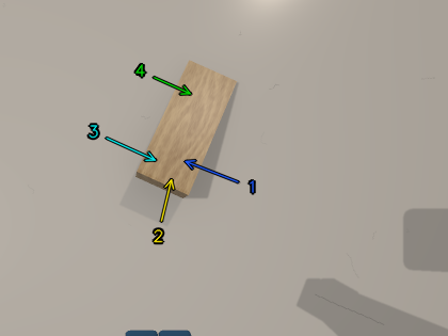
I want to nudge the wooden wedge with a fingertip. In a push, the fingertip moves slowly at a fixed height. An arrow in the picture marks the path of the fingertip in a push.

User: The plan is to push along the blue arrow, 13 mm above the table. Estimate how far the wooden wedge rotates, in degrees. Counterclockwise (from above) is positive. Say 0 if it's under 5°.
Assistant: -18
